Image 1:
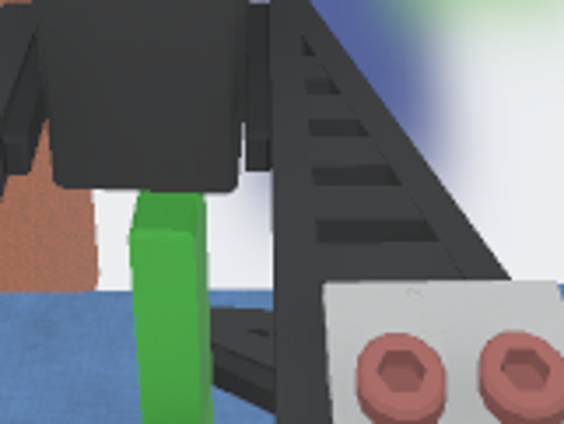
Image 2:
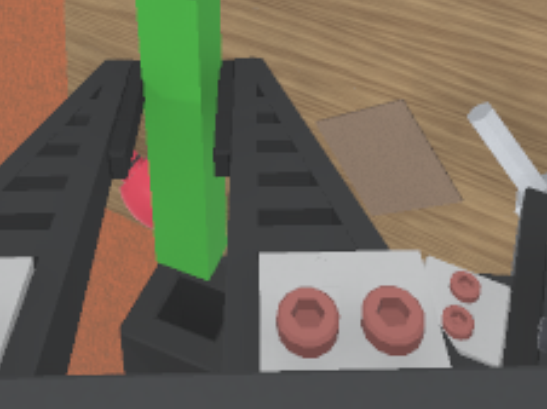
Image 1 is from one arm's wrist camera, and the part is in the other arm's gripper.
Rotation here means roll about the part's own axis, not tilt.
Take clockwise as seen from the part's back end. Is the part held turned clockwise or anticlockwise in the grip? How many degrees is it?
22.6° clockwise
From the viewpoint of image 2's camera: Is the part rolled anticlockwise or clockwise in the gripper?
clockwise
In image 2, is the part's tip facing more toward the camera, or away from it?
away
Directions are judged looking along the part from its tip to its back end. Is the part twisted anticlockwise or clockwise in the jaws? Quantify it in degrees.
22.6° anticlockwise
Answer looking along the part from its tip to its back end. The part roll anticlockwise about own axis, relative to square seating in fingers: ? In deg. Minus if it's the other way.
22.6
